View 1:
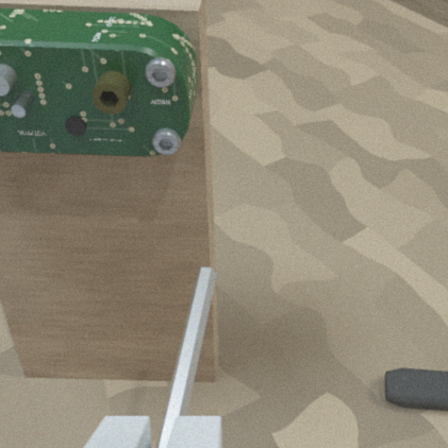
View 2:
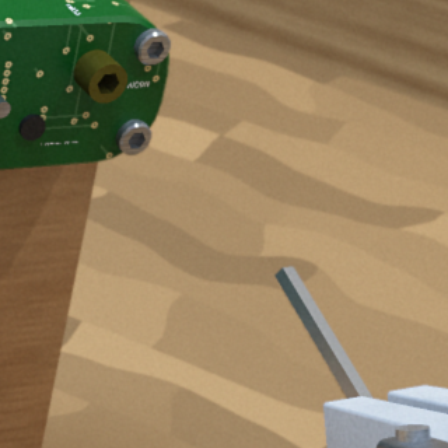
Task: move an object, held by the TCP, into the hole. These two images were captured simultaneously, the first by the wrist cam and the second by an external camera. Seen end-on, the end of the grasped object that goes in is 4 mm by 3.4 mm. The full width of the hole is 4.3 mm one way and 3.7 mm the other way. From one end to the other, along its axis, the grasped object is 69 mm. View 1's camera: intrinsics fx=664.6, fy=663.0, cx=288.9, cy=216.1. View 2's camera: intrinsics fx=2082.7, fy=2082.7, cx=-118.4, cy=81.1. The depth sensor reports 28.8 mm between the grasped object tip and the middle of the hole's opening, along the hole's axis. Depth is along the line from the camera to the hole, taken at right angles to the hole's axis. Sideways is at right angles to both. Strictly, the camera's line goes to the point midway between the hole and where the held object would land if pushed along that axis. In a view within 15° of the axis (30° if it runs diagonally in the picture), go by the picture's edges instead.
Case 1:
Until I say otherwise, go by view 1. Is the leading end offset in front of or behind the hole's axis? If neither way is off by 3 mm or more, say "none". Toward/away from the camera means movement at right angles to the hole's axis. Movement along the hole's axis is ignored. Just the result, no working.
Behind
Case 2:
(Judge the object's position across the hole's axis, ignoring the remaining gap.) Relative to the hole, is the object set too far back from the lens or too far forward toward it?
Too far back from the lens, 15 mm.
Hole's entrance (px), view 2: (108, 83)
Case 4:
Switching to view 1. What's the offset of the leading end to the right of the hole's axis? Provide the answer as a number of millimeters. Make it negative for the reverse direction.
28
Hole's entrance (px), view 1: (109, 99)
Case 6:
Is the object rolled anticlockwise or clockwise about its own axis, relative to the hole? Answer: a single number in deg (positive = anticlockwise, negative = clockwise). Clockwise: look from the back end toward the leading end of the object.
2
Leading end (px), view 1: (207, 271)
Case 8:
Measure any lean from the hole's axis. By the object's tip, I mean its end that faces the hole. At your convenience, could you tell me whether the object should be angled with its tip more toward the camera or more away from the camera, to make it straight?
Away
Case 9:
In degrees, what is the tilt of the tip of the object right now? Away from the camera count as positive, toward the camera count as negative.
-12°
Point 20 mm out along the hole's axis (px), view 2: (165, 137)
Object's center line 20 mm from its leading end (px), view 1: (187, 359)
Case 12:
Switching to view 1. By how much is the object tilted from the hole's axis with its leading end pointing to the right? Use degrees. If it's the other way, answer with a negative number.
2
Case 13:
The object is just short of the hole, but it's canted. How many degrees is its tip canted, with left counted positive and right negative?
-2°
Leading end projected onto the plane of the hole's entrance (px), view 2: (198, 191)
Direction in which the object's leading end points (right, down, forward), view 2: [-0.26, -0.60, 0.76]
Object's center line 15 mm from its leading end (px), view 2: (321, 336)
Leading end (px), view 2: (284, 273)
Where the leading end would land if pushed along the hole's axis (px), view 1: (219, 187)
